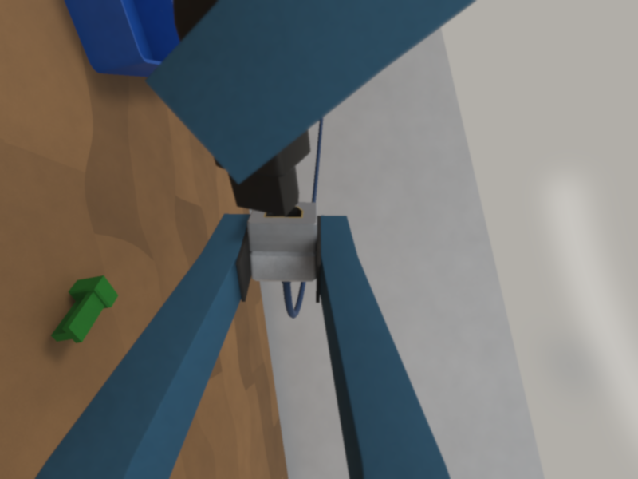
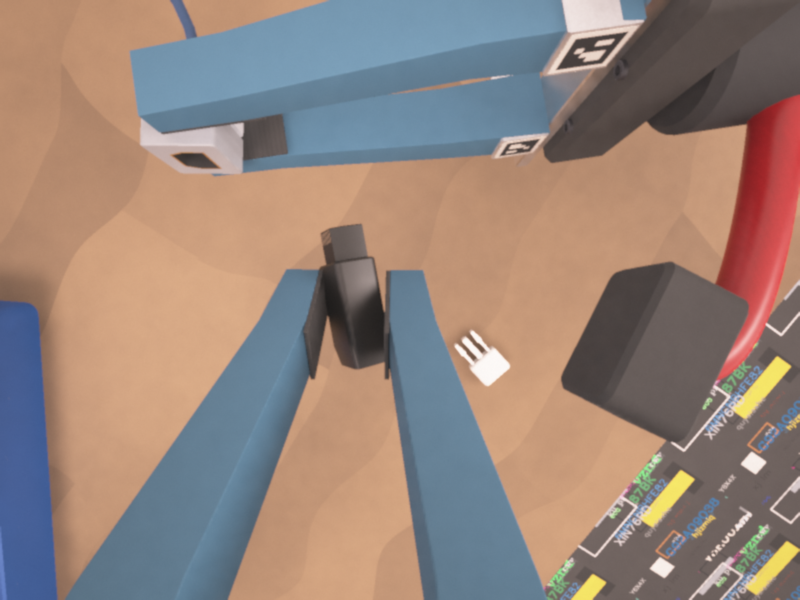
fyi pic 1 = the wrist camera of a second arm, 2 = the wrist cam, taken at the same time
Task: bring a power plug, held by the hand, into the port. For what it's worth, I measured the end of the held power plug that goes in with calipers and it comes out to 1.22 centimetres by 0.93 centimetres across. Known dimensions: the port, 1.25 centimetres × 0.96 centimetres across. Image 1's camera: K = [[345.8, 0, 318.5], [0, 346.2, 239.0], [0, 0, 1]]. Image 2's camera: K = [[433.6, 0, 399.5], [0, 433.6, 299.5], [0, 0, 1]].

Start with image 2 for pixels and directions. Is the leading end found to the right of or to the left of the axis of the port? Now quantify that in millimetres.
Right, 40.8 mm
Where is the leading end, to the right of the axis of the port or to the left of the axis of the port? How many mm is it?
Right, 40.8 mm
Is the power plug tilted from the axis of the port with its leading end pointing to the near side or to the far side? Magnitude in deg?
Near side, 3 deg
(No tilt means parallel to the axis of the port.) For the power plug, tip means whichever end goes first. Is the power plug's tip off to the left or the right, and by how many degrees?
The left, 12°
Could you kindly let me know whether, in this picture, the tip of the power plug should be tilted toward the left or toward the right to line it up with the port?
The tip should be tilted toward the right.
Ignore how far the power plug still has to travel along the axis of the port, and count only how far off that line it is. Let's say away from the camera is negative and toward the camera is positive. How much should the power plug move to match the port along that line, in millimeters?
-13.7 mm
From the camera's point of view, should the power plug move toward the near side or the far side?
Toward the far side.
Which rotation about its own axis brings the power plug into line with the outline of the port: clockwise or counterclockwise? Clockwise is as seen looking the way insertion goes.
Counterclockwise
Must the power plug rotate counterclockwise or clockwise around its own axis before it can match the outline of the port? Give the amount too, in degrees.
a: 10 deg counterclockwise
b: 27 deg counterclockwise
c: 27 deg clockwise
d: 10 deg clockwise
b
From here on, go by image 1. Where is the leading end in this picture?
[272, 201]
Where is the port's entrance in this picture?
[284, 211]
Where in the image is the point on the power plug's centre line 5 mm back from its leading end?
[268, 180]
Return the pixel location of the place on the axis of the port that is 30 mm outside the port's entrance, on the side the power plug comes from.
[281, 123]
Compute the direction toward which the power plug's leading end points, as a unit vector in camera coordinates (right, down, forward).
[0.09, 0.79, 0.61]
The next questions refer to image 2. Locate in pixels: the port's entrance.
[195, 160]
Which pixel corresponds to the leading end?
[339, 228]
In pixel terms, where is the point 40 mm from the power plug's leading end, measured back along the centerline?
[364, 361]
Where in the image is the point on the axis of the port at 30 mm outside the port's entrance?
[193, 261]
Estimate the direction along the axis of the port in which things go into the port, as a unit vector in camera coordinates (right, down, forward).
[0.00, -1.00, 0.04]
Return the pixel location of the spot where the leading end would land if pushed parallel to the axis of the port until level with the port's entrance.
[340, 160]
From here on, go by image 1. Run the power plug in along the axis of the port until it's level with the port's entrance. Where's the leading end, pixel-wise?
[275, 279]
